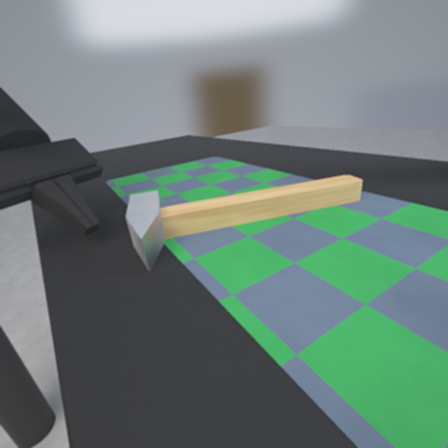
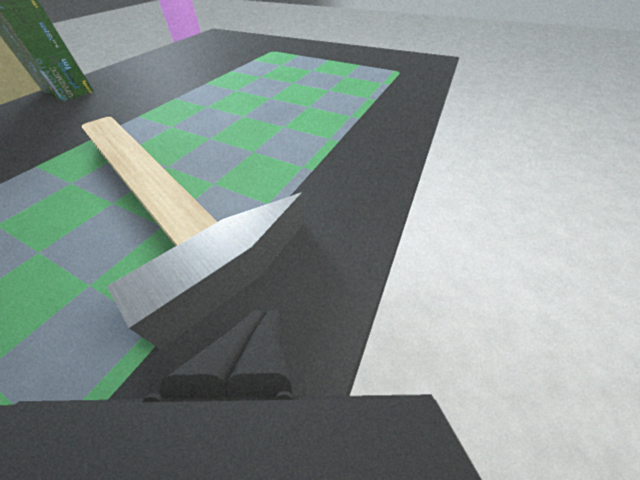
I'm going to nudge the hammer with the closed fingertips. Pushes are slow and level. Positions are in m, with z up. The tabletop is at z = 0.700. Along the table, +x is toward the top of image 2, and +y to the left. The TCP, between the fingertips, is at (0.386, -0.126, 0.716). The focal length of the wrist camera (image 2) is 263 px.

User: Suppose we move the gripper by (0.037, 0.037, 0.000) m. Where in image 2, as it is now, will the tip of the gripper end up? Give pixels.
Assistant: (212, 261)

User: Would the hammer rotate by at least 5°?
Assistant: No
